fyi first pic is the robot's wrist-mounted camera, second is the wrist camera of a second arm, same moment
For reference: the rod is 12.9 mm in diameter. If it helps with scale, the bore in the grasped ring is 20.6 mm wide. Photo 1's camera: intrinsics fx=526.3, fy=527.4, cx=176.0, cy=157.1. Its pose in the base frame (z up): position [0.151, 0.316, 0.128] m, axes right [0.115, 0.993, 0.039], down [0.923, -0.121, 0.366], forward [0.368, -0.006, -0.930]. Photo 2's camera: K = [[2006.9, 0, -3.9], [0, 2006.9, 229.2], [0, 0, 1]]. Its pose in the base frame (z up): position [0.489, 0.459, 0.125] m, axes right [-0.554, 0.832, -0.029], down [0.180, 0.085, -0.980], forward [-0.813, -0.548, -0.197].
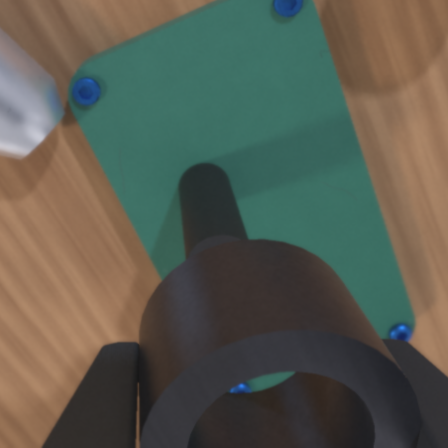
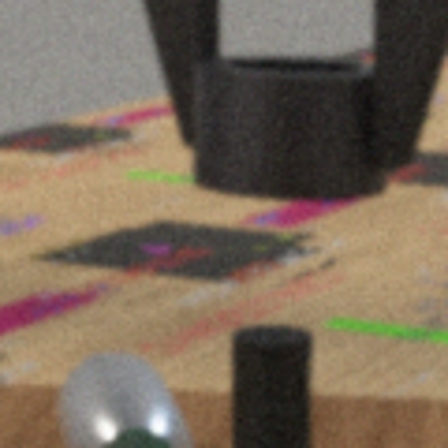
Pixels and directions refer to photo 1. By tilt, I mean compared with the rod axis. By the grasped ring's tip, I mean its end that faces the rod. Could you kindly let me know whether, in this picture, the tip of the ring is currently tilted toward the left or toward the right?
The tip is tilted toward the left.
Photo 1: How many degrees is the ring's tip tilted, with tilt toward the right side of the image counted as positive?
-2°
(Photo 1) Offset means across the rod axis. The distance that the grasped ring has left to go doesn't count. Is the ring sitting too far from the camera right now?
No
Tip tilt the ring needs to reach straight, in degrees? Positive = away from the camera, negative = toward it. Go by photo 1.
-2°
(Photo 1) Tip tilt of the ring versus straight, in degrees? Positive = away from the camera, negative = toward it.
+2°
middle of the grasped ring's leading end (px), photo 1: [246, 334]
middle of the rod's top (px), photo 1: [220, 265]
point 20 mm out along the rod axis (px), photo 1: [236, 339]
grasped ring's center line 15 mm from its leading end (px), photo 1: [272, 419]
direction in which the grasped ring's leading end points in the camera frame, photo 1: [-0.07, -0.33, 0.94]
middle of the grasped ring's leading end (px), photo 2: [289, 185]
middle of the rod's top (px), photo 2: [271, 334]
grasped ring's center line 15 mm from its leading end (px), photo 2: [293, 91]
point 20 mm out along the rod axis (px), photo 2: [271, 211]
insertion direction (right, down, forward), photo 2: [0.03, 0.98, 0.20]
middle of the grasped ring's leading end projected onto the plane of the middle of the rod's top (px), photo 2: [289, 329]
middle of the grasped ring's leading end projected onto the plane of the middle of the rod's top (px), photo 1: [225, 247]
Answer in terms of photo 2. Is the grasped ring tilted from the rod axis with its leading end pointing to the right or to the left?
left
